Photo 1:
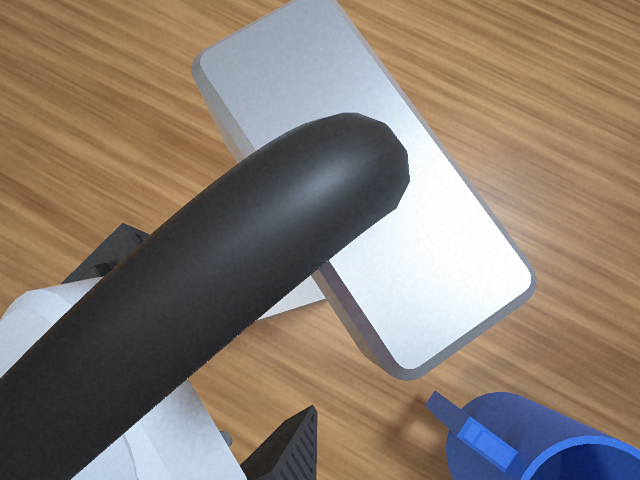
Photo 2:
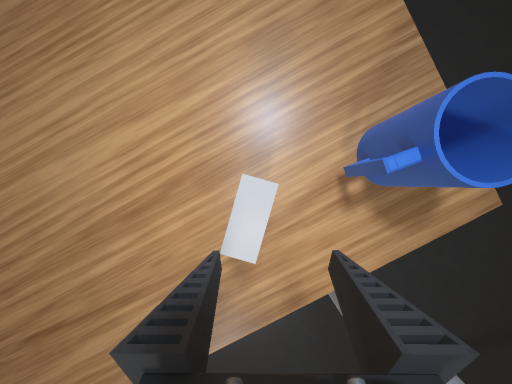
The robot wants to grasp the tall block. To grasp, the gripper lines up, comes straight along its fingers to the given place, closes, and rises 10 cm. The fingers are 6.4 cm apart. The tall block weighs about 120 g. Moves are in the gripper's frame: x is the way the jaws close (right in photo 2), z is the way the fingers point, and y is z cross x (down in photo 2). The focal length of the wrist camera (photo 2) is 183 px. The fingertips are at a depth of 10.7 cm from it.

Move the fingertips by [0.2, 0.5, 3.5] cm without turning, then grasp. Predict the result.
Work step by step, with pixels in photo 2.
Open fingertips: [232, 228] and [315, 228]
Their height above the table: 9.0 cm
Way in: a finger hits the tall block at [225, 255].
Answer: A finger hits the tall block on the way in.
